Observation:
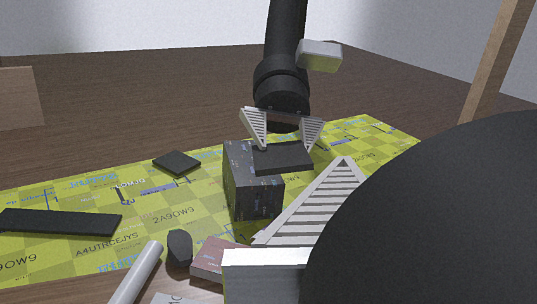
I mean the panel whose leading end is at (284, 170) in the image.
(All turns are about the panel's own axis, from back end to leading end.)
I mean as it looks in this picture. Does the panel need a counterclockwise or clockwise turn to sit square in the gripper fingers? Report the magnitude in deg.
16° clockwise
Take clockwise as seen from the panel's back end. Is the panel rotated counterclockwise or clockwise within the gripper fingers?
clockwise
